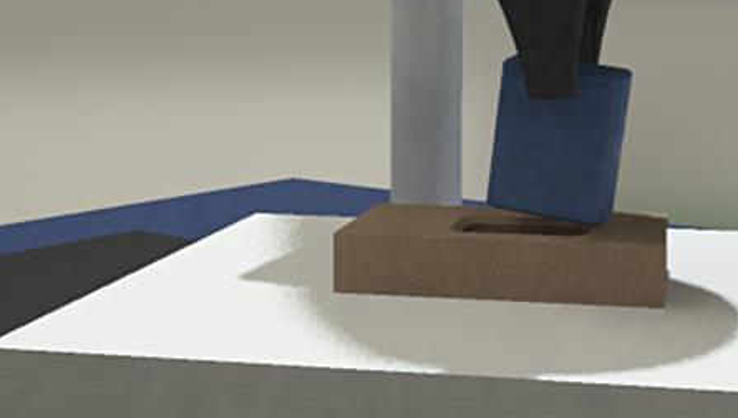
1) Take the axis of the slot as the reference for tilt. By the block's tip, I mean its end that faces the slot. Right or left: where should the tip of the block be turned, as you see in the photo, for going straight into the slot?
right

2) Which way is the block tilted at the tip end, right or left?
Left

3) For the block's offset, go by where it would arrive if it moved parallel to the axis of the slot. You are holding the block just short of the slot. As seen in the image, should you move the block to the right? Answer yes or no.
No

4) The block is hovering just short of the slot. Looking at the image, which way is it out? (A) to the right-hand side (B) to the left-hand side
A

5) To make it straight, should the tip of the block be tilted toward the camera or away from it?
The tip should be tilted 5.5° toward the camera.

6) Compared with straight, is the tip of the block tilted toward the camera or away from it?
The tip is tilted 5.5° away from the camera.
